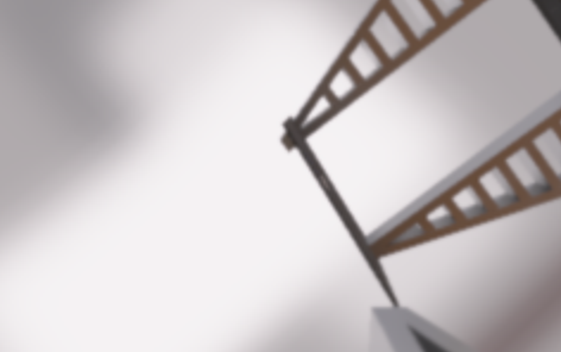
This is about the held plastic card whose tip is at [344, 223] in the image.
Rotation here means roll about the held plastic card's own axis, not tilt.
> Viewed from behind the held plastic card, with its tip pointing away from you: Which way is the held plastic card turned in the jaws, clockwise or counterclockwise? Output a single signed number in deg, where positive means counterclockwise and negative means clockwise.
5
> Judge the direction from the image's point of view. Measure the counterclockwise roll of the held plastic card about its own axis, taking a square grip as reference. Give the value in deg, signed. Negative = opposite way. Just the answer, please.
-5
